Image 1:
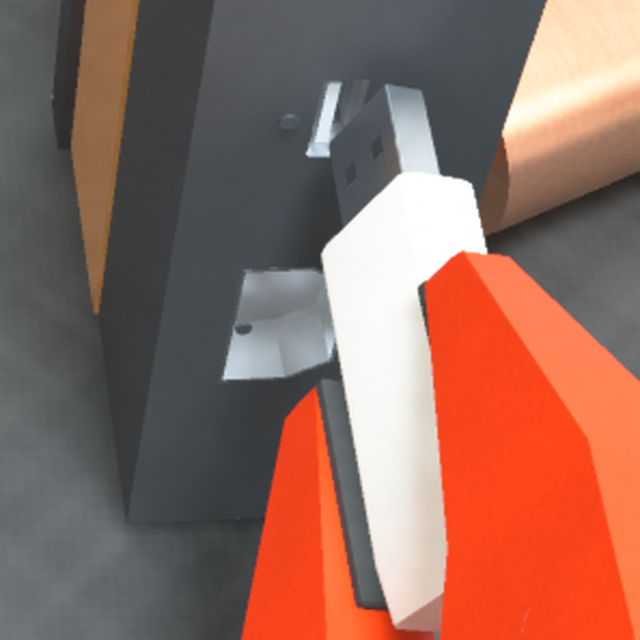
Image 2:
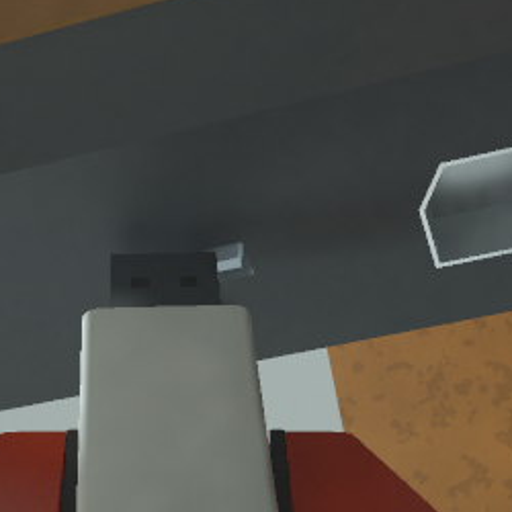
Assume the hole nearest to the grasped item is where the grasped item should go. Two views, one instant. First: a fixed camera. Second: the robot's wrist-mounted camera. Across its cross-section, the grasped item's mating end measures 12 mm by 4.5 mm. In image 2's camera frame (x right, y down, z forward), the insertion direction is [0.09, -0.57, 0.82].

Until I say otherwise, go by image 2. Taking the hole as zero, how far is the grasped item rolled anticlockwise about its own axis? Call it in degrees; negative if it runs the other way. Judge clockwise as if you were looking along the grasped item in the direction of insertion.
-19
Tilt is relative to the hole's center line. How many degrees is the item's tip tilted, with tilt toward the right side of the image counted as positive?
-7°
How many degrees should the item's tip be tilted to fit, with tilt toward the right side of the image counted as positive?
7°
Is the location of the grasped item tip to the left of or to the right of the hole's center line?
left
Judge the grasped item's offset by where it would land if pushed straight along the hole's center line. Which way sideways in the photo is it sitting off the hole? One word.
left
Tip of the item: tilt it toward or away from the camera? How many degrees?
Toward, 3°
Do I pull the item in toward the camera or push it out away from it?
Push it out away from the camera, 1.4 mm.
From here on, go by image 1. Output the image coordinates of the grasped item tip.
(373, 116)
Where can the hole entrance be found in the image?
(337, 118)
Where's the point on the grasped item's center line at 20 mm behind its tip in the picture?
(407, 287)
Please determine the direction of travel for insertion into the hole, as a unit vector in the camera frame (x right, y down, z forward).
[-0.07, -0.76, 0.64]
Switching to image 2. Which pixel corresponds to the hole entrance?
(197, 269)
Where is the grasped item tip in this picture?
(162, 268)
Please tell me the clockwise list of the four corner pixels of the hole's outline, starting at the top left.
(140, 264), (241, 241), (254, 274), (154, 295)
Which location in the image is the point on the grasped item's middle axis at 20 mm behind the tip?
(169, 385)
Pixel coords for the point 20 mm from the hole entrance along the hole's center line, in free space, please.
(182, 389)
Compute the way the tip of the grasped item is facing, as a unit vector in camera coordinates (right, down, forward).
[-0.04, -0.53, 0.84]
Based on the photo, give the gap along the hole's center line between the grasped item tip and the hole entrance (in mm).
2.4 mm
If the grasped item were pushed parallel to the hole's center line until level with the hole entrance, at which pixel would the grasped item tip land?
(164, 255)
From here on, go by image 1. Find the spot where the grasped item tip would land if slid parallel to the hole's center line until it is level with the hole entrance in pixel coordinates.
(369, 99)
